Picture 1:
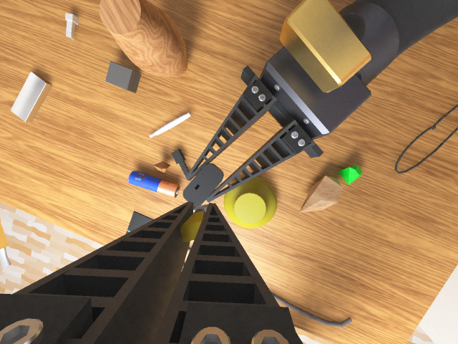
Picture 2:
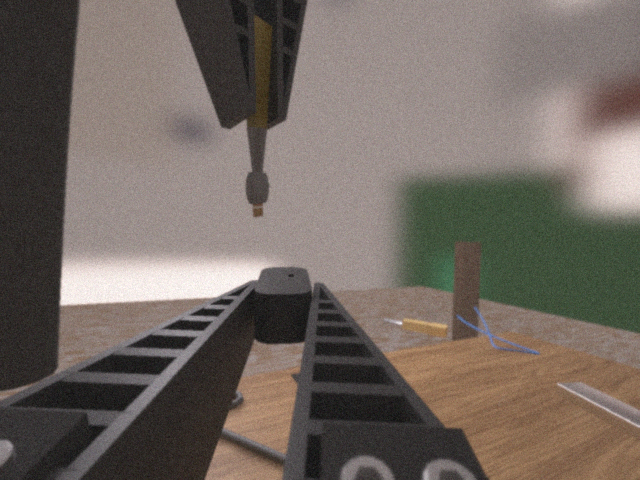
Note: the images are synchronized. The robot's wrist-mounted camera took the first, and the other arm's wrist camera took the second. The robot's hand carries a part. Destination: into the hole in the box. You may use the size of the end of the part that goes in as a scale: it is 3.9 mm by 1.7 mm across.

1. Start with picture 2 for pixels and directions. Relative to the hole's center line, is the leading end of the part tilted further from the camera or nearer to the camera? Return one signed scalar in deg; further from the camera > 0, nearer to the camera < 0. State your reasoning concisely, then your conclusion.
If it were straight, the part would be seen about 86° from end-on
It's seen about 81° from end-on
Its back end leans 86 - 81 = 5° nearer to the camera, so its leading end points further from the camera
Answer: 5
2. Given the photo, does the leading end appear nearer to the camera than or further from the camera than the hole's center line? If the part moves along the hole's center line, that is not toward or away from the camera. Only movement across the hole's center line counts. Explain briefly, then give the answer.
Leading end at [258, 216], hole at [291, 275]
Gap along the axis ≈ 21.6 mm
Pushed straight in, it lands at [258, 273]
Its miss has a component of 2.3 px further from the camera
Scale that way ≈ 0.68 px/mm
Offset = 2.3 / 0.68 = 3.4 mm
Answer: further
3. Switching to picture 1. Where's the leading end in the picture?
[203, 206]
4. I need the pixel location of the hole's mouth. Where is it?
[197, 187]
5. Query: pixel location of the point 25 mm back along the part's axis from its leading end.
[200, 213]
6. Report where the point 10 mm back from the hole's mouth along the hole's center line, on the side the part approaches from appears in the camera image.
[195, 188]
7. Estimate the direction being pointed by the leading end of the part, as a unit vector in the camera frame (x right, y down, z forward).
[-0.06, 0.00, 1.00]
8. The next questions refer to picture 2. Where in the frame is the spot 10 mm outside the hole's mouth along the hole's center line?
[291, 249]
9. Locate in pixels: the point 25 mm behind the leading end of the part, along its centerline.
[257, 145]
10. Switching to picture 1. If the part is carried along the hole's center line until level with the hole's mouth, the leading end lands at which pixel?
[206, 199]
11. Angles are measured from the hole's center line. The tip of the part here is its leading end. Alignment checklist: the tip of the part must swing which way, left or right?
right
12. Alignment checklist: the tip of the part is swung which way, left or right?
left
